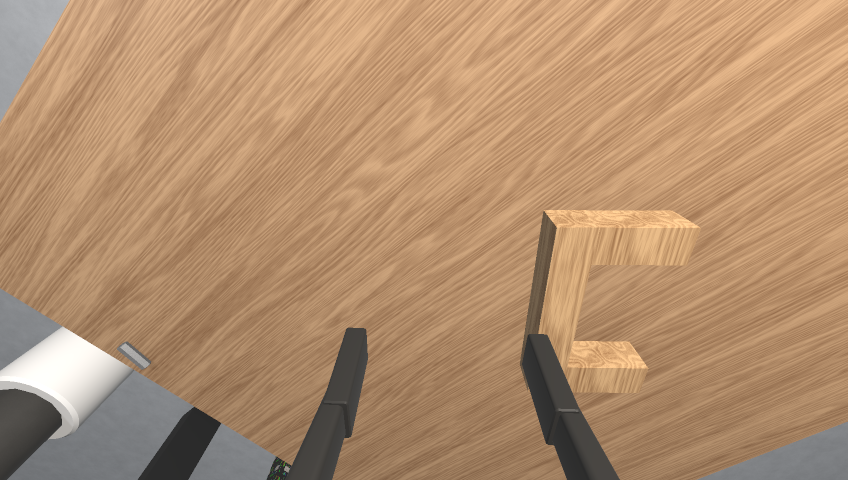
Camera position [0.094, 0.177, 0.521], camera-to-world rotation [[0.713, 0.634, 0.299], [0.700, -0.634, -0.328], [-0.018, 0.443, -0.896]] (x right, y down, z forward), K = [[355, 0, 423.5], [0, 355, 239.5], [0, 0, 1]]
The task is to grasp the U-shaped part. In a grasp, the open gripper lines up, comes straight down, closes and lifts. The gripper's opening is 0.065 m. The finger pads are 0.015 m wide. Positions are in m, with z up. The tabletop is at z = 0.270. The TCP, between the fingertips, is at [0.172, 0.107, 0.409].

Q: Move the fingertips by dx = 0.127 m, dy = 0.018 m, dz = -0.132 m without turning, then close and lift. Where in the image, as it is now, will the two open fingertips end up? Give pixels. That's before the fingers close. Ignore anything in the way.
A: [521, 303] and [598, 306]

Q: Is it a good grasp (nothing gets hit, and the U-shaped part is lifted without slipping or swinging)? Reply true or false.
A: true

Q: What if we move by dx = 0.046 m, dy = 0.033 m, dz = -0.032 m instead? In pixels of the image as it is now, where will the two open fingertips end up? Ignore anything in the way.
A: [489, 314] and [618, 318]

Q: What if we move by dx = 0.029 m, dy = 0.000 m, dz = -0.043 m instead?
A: [420, 318] and [539, 322]

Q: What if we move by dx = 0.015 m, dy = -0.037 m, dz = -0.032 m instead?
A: [353, 355] and [473, 359]

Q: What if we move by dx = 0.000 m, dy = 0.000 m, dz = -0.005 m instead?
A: [369, 336] and [521, 341]
